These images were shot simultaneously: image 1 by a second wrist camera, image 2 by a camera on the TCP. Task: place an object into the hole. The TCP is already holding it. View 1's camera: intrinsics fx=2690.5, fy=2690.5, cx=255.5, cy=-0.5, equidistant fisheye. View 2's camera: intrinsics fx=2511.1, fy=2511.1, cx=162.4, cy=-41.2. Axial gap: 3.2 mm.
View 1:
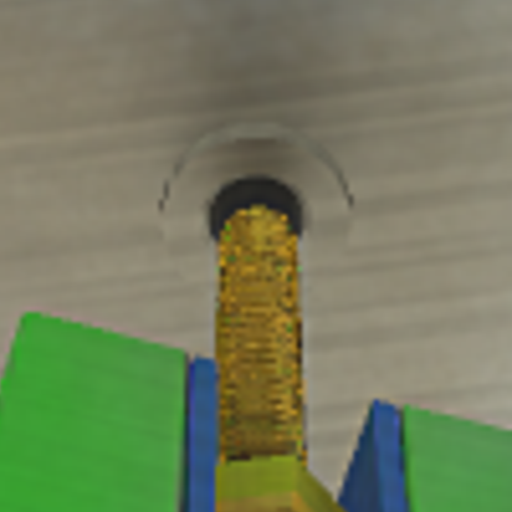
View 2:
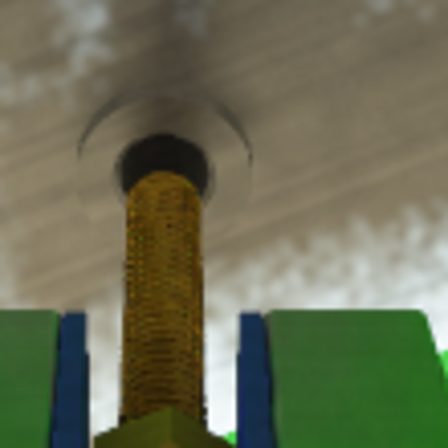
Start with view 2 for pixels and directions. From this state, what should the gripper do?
It's lined up and straight, so slide it straight in.

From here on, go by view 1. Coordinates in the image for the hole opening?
(256,223)

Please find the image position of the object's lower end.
(257,241)

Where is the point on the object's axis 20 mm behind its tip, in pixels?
(259,404)

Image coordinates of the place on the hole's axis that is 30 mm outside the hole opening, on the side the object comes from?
(256,473)

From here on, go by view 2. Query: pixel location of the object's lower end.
(164,204)

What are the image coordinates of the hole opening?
(164,178)

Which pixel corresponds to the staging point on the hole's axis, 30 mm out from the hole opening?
(164,420)

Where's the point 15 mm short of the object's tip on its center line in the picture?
(163,318)

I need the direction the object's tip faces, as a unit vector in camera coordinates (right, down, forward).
[0.00, -0.37, 0.93]

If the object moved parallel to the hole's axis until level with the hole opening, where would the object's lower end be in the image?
(164,182)

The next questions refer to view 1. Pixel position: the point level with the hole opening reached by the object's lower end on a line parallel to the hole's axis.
(257,219)
